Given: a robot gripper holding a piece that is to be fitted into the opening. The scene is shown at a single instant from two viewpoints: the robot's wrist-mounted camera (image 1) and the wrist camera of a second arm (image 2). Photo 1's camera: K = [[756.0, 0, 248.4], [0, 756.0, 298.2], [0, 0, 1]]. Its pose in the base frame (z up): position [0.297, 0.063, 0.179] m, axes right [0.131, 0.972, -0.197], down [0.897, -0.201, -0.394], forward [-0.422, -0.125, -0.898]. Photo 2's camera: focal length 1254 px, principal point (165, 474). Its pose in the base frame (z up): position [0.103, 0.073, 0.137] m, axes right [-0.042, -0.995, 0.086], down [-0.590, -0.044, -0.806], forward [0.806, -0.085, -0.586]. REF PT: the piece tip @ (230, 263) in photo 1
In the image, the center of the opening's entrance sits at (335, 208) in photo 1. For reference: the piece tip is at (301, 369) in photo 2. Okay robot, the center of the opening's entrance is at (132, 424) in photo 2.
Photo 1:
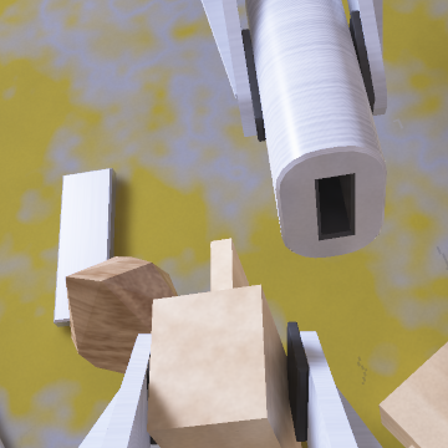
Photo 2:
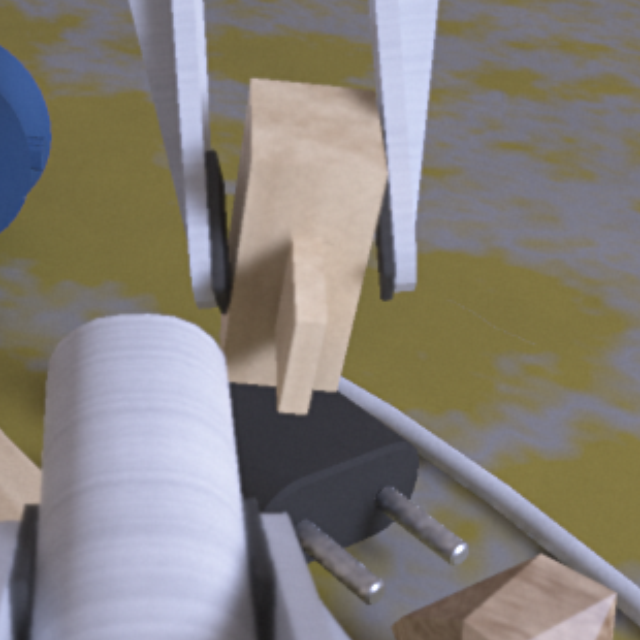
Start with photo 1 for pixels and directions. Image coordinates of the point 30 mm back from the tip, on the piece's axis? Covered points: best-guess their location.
(233, 416)

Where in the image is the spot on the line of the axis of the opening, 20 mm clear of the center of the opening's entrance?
(355, 299)

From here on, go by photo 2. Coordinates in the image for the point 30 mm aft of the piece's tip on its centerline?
(294, 231)

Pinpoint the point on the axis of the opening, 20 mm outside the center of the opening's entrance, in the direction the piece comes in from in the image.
(130, 323)

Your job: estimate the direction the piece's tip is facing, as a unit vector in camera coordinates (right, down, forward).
[-0.04, 0.70, -0.72]

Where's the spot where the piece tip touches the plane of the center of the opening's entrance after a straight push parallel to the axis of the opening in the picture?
(310, 416)

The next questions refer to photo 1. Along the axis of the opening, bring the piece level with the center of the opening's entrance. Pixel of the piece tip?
(226, 224)

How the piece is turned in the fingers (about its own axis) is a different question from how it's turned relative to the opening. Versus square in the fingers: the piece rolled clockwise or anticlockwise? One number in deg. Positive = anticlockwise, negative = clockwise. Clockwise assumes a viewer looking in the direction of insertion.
12.8

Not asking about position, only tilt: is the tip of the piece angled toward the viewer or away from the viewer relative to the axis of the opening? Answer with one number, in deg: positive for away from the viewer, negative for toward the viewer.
1.3

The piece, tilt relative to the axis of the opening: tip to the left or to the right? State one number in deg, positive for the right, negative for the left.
4.4

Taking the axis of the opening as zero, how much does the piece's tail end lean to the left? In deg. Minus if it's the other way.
4.4

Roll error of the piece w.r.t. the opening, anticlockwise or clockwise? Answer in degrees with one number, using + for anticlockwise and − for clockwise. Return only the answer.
5.0

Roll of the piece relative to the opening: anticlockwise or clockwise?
anticlockwise

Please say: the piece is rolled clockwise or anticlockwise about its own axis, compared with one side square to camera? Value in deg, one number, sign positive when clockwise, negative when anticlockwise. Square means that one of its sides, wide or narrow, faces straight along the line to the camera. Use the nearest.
-12.4
